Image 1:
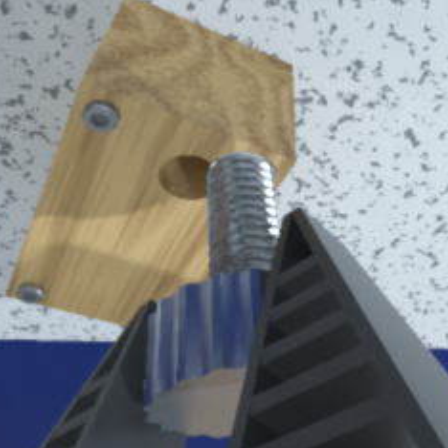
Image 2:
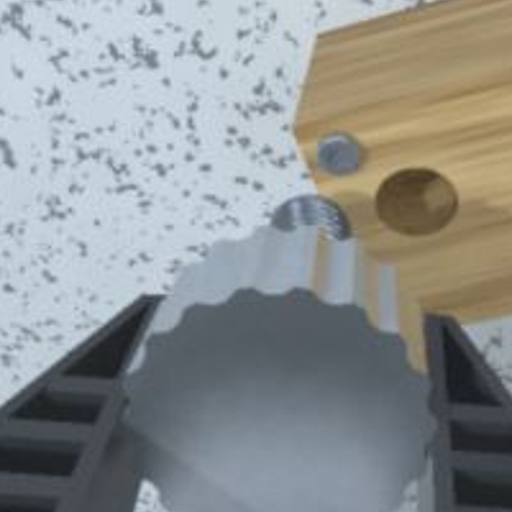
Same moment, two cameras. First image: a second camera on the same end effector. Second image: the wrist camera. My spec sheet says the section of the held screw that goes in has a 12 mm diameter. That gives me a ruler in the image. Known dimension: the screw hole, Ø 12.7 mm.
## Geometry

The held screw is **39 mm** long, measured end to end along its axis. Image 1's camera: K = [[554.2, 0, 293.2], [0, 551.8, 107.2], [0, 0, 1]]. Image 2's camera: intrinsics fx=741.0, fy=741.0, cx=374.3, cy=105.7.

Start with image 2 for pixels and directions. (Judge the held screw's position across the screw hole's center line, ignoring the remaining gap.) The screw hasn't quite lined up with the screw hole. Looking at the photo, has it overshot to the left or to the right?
It has overshot to the left.

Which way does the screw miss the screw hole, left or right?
left

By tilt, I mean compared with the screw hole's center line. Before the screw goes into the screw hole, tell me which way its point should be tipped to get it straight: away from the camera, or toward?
Toward

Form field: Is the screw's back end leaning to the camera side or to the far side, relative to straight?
The back end leans 11° to the camera side.

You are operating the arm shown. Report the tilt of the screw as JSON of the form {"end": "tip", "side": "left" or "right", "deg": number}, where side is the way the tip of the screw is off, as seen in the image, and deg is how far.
{"end": "tip", "side": "left", "deg": 2}
